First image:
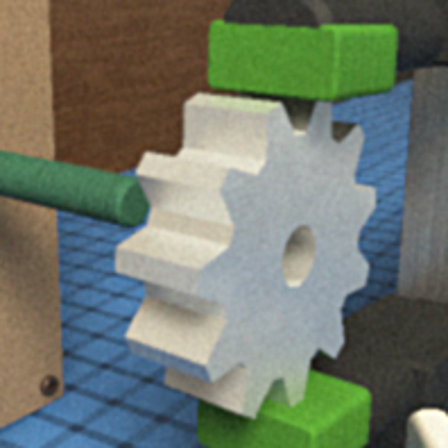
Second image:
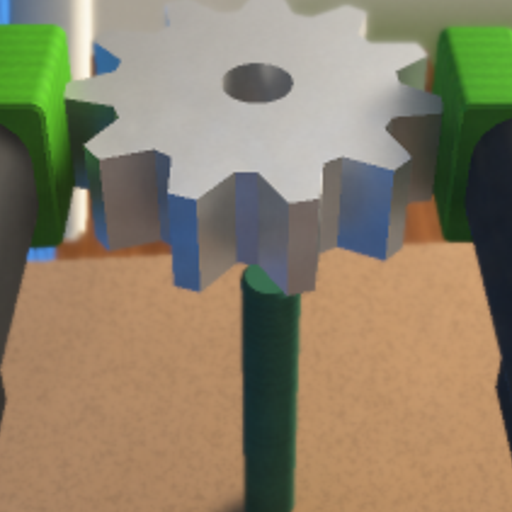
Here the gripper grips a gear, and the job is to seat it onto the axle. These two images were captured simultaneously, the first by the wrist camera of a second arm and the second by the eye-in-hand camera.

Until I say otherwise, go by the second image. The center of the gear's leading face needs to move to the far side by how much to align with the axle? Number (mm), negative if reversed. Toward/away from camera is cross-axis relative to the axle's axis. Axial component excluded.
-0.9
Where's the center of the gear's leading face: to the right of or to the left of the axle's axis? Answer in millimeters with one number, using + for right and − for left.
-2.1
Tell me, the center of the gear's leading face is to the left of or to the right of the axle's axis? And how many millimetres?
Left, 2.1 mm
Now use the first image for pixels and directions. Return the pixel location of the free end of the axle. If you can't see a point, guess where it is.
x=136, y=203
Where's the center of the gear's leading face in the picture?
x=221, y=237
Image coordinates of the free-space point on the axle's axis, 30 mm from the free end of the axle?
x=276, y=235
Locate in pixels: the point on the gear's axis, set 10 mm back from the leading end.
x=271, y=249
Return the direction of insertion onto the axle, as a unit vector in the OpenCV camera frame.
[-0.78, -0.14, 0.61]
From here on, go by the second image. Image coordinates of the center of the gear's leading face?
x=257, y=170
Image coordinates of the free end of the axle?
x=271, y=275
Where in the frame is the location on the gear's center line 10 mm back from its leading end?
x=257, y=113
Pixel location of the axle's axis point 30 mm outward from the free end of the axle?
x=272, y=116
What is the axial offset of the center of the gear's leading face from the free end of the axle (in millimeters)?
19.8 mm
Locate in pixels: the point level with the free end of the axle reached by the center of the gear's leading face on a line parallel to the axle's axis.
x=257, y=271
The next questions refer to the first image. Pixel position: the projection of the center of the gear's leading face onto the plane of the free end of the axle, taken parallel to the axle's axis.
x=132, y=216
